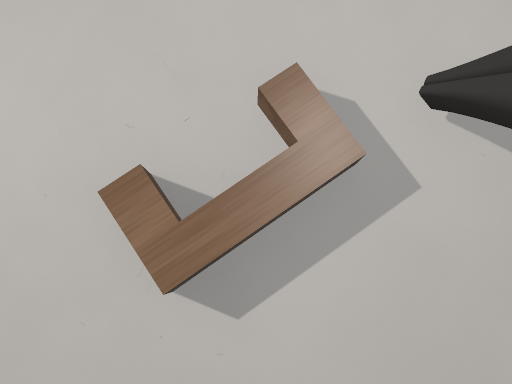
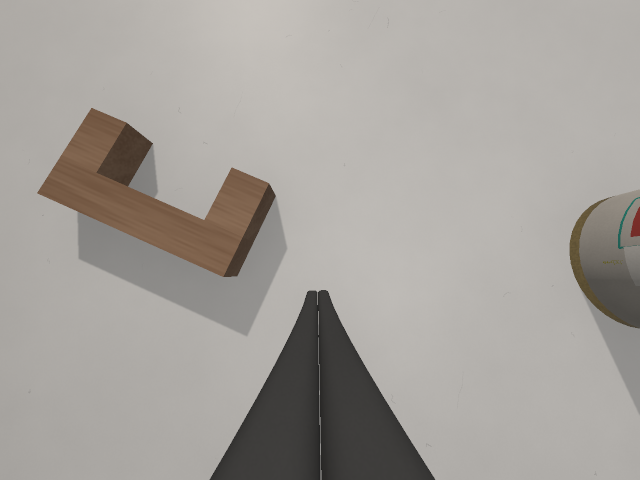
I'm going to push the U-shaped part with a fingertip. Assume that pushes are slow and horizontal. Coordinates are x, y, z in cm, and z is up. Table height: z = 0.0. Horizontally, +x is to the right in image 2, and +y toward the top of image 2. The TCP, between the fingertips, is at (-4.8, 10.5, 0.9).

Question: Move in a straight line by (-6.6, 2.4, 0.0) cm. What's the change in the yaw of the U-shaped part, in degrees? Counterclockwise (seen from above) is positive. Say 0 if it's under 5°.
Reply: -10

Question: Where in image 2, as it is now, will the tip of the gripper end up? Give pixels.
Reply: (188, 251)

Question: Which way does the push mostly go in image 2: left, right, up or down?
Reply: left

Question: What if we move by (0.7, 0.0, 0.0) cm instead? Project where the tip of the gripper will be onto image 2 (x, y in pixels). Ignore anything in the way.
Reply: (332, 299)
